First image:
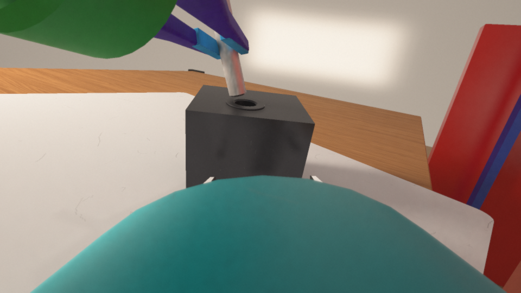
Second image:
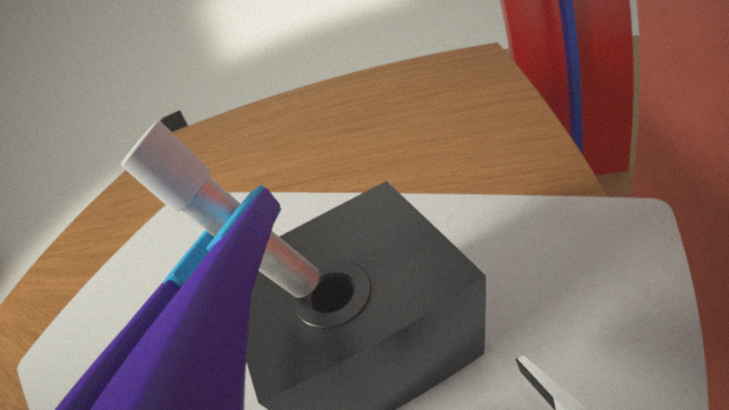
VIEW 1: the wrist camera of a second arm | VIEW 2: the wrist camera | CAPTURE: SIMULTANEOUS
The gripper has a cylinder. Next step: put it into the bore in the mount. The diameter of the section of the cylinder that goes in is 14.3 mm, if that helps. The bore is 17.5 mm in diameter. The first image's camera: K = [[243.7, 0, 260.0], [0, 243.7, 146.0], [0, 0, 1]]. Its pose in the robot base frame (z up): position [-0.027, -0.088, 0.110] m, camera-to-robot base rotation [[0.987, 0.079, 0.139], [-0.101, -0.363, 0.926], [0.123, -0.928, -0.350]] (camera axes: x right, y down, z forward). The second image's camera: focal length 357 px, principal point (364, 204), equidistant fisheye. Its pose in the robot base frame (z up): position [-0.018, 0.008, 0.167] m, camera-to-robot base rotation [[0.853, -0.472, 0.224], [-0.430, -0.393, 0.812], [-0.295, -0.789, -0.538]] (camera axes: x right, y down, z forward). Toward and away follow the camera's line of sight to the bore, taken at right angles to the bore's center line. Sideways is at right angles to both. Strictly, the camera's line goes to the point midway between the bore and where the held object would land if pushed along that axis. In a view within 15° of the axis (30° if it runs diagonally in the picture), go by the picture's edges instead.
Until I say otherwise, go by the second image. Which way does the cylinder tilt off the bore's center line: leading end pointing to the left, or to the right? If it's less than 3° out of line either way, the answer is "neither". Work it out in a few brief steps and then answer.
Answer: Leading end at (307, 283)
50 mm back along its center line: (211, 206)
If it were straight, that would be at (250, 184)
The difference has a component of 46.8 px to the left
At about 3.1 px/mm, that's 46.8 / 3.1 = 15.1 mm
Its rear end leans asin(15.1 / 50) = 18° that way, so its leading end points to the right
=> right
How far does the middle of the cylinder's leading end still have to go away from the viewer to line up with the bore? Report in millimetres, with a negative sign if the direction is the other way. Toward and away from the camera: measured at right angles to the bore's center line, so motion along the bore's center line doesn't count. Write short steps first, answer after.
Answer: The second image: leading end at (307, 283), bore at (330, 291)
The first image: leading end at (238, 95), bore at (245, 102)
Let g be the gap along the axis, d the offset away from the second image's camera, and s the offset to the right in the second image
s ≈ -6.2 mm
In the second image it looks 7.3 mm out along the axis: 0.66 g + 0.75 d + 0.03 s = 7.3
In the first image it looks 5.1 mm out along the axis: 0.96 g + 0.28 d + 0.02 s = 5.1
Solving: g = 3.4 mm, d = 7.0 mm
=> -7.0
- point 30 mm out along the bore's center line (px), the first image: (249, 64)
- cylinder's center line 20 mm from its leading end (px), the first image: (232, 70)
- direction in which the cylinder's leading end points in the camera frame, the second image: [0.54, 0.61, 0.58]
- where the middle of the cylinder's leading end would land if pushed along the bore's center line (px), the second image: (310, 288)
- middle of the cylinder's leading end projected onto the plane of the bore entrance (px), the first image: (237, 99)
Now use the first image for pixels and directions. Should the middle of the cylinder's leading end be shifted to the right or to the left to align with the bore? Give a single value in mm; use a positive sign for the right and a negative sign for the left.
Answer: 6.5
